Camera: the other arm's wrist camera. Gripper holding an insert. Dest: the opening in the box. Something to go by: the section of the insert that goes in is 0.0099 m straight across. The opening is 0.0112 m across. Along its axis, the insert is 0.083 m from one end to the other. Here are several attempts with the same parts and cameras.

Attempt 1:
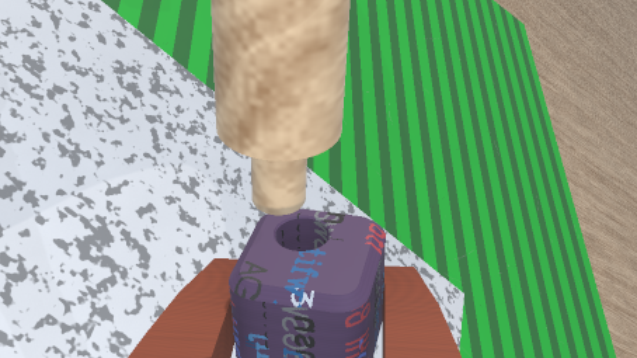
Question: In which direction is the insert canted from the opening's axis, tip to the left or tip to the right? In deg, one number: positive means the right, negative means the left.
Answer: -3

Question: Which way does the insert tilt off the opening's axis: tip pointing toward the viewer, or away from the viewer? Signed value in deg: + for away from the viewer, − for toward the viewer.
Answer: 2

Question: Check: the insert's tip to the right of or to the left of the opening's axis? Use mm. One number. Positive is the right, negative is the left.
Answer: -4.3

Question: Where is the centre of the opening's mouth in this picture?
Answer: [302, 232]

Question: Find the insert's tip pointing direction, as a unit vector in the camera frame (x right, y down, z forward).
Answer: [-0.07, 0.83, 0.56]

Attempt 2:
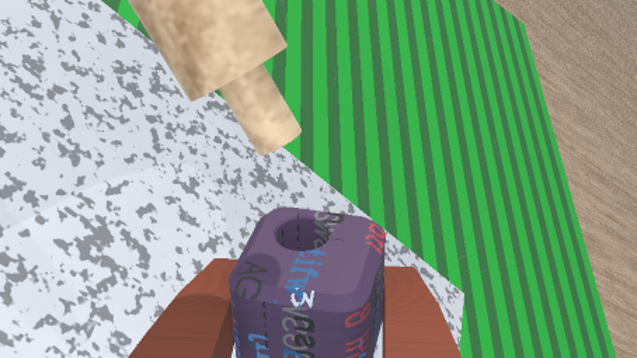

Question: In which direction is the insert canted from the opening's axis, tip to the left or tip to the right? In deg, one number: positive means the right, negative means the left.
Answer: 28

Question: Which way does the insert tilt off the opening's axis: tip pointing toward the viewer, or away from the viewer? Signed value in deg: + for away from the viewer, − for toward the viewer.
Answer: -21

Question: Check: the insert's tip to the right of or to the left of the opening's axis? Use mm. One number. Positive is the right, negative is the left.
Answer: -3.7

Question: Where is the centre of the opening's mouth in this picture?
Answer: [302, 232]

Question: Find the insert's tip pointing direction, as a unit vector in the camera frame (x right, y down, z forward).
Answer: [0.48, 0.85, 0.23]

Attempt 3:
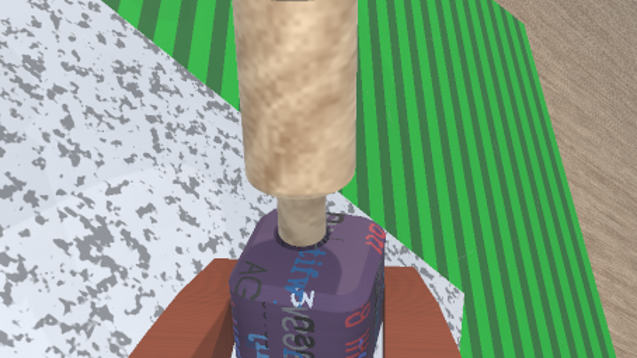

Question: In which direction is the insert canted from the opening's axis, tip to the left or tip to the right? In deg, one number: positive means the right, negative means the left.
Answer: 0

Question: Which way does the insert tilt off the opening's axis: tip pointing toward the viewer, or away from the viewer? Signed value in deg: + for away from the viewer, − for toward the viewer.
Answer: 0

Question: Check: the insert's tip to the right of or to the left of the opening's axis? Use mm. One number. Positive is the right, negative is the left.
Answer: 0.0

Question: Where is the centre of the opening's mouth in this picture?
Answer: [302, 232]

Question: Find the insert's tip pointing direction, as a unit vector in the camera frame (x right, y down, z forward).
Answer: [-0.02, 0.84, 0.54]
